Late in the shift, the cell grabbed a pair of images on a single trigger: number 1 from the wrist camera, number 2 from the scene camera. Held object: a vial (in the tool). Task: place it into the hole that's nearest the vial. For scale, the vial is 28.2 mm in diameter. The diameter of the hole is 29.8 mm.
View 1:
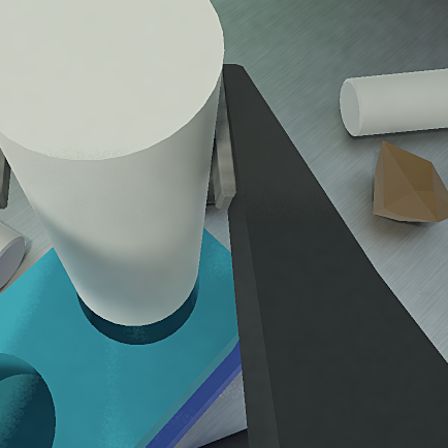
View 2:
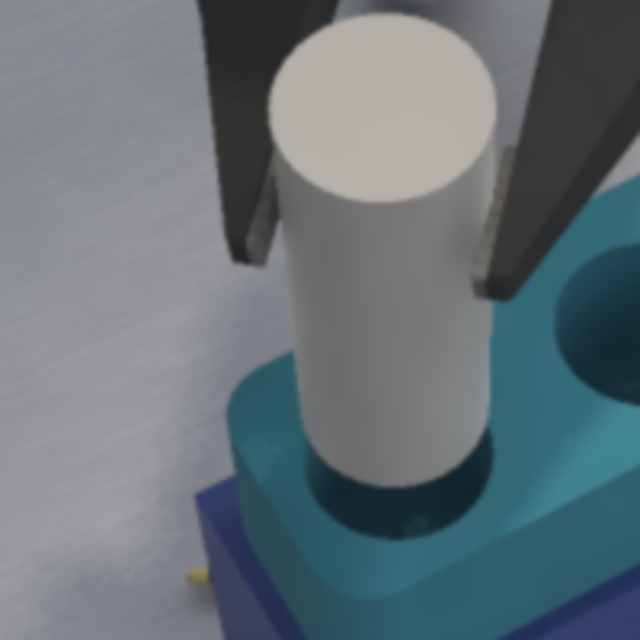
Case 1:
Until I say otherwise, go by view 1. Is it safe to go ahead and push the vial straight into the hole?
Yes. It's lined up and straight, so push it straight in.
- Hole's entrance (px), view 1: (137, 279)
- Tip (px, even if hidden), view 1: (134, 259)
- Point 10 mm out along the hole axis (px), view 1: (135, 267)
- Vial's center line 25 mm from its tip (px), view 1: (126, 218)
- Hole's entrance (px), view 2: (397, 453)
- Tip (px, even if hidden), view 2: (394, 405)
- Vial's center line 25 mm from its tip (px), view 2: (391, 321)
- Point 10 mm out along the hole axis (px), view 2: (395, 423)
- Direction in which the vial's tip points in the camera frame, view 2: [0.05, 0.43, 0.90]
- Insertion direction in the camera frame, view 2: [0.06, 0.44, 0.90]
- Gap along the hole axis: 15.5 mm
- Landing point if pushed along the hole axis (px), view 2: (397, 454)
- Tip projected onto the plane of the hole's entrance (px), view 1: (137, 279)
